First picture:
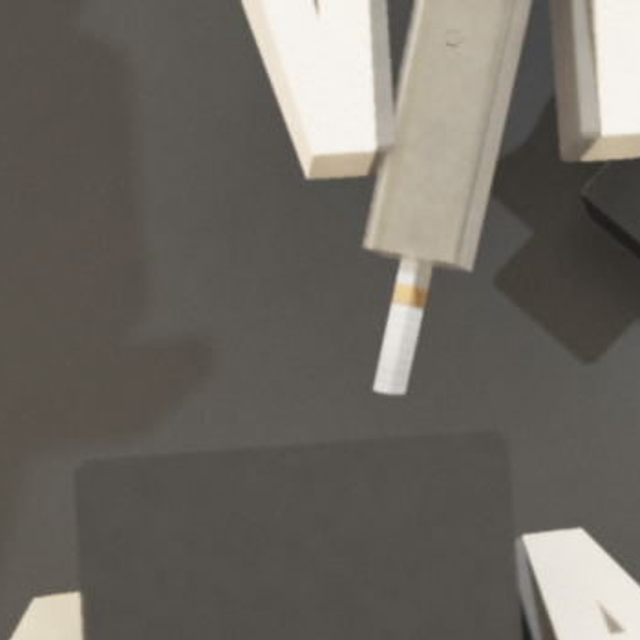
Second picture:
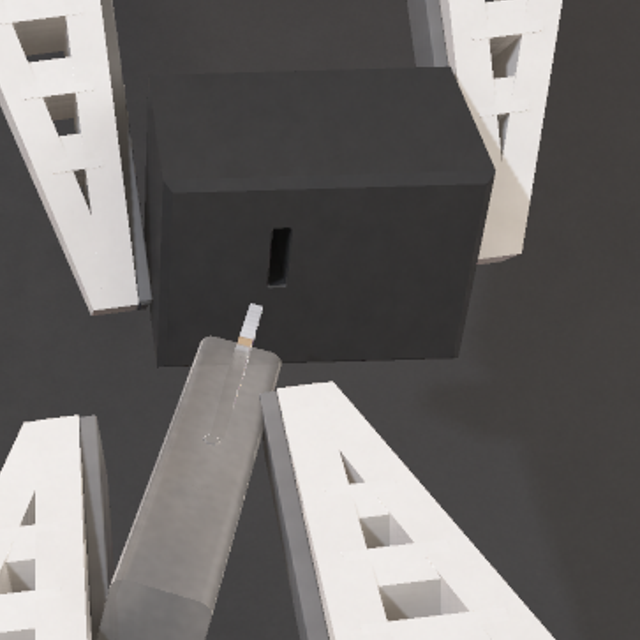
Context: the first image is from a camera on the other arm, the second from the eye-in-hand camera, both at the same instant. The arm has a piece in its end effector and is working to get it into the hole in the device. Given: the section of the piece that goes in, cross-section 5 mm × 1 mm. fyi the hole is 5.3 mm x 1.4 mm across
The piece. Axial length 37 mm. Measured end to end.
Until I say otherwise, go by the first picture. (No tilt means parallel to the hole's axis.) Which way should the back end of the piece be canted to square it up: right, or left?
It should be canted left.

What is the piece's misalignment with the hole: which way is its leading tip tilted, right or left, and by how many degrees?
Left, 16 degrees

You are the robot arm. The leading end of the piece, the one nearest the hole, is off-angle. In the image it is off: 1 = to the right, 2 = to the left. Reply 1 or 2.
2

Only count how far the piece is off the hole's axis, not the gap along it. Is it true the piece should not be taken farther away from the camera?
Yes

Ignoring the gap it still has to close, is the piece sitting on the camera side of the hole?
No

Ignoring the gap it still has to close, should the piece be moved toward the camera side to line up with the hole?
Yes

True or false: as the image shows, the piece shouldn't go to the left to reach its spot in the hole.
False

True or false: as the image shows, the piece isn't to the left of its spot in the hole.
True

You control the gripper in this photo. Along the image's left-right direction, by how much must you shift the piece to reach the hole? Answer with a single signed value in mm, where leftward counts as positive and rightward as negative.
+2.6 mm

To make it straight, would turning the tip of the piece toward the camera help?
Yes
